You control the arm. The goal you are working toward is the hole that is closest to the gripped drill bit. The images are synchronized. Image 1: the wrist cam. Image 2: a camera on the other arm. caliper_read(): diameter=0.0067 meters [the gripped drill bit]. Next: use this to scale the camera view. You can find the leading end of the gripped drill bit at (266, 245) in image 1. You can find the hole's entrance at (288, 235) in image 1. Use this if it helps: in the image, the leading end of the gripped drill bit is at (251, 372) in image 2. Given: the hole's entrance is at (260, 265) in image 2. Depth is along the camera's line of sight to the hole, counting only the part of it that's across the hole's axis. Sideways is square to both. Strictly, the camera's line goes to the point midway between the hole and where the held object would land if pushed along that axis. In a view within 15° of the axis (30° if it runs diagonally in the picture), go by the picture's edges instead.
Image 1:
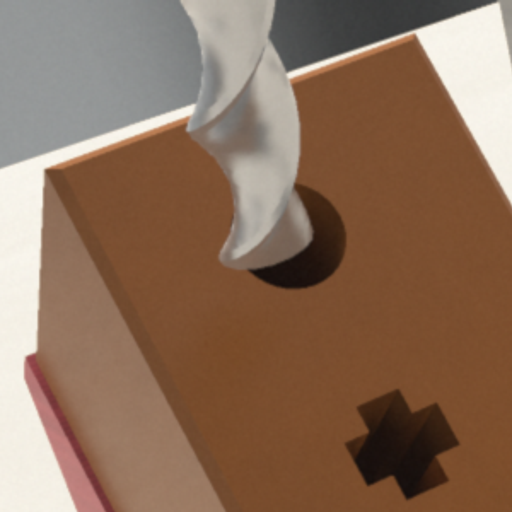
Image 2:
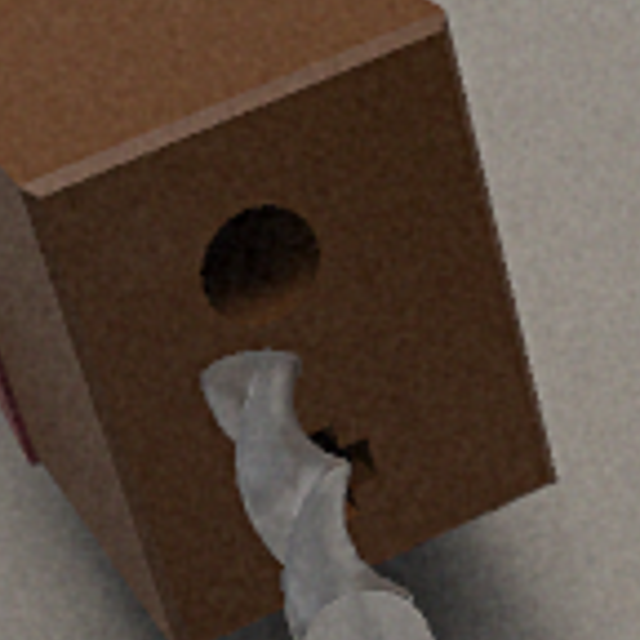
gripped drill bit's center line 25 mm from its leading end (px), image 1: (225, 34)
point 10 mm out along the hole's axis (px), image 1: (310, 166)
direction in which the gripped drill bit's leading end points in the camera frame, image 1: [0.00, 0.24, 0.97]
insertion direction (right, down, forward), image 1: [-0.22, 0.24, 0.94]
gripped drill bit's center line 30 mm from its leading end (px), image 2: (337, 579)
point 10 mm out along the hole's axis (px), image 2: (318, 320)
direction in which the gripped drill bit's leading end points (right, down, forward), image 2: [-0.15, -0.37, 0.92]
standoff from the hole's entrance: 7.5 mm
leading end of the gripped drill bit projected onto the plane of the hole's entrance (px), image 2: (210, 329)
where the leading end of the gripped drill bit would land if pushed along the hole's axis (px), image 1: (251, 292)
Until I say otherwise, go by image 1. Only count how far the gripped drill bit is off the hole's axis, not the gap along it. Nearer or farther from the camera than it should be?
nearer
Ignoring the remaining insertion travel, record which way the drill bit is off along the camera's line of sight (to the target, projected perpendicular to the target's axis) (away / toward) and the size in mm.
Toward, 5.3 mm
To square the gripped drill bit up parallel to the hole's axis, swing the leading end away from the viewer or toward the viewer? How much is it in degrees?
toward, 4 deg
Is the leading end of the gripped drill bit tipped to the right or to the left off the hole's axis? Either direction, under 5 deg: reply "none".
right
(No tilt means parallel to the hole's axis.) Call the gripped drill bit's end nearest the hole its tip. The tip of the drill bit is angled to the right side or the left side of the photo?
It is angled to the right side.
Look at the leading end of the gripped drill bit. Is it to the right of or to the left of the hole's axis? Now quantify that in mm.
left, 1.3 mm
